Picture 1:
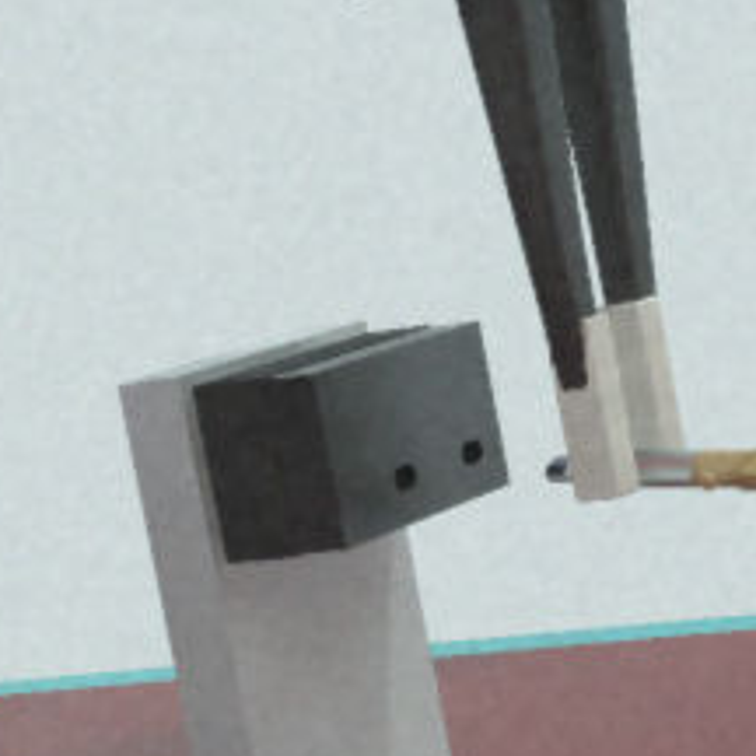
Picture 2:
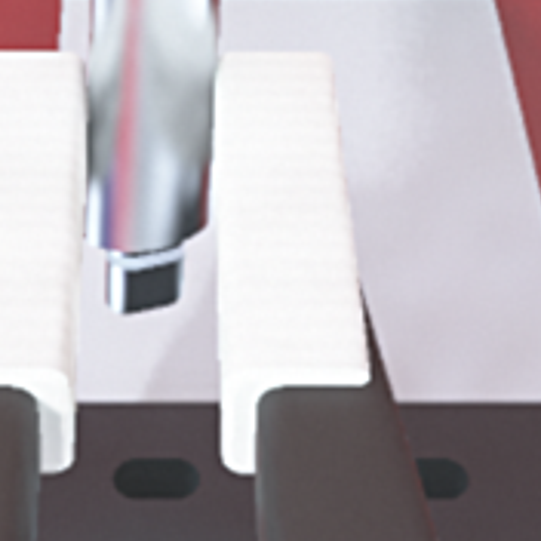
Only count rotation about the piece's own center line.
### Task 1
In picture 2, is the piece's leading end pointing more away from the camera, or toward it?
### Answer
Away
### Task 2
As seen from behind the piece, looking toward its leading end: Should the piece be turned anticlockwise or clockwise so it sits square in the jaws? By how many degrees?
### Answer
Clockwise, 21°
